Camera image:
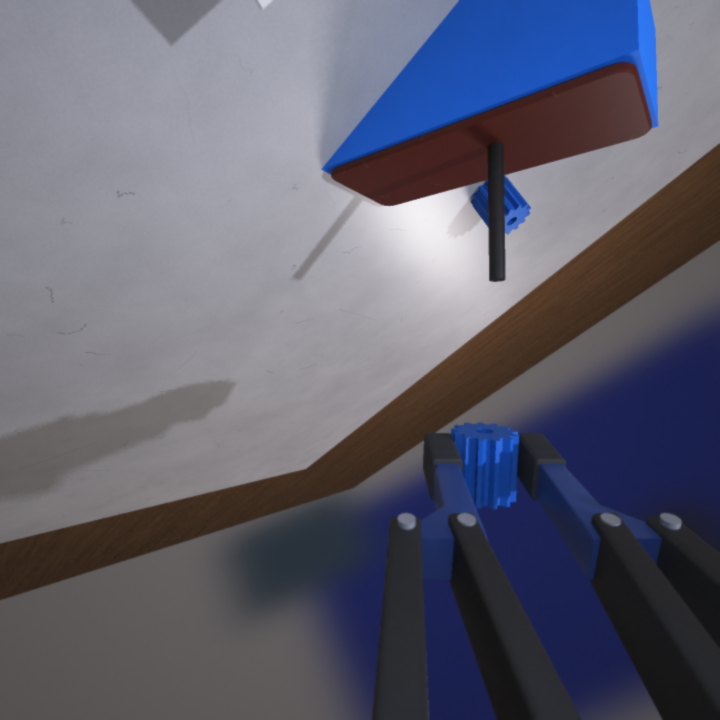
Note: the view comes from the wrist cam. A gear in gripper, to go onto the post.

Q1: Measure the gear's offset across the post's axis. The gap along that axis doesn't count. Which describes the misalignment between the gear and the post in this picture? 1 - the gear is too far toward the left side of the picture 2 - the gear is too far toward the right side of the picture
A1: 1

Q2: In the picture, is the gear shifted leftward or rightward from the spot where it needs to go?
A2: It's shifted leftward.

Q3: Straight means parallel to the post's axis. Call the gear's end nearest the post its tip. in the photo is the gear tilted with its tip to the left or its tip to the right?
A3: right

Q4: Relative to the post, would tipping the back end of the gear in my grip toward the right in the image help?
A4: Yes

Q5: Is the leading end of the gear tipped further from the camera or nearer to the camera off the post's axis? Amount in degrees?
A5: nearer, 10 deg

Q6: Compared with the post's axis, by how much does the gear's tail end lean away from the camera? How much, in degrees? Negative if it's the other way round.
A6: 10
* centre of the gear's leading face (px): (484, 431)
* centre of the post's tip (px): (497, 280)
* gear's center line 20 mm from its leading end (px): (482, 484)
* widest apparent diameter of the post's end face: 17 px
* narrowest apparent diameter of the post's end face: 3 px
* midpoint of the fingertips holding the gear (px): (482, 451)
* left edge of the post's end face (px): (489, 280)
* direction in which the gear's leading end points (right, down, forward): [0.01, -0.99, -0.13]
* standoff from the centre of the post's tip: 5.4 cm
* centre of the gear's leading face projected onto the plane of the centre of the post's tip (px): (482, 280)
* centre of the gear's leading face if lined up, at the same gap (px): (499, 431)
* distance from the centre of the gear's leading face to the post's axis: 0.5 cm
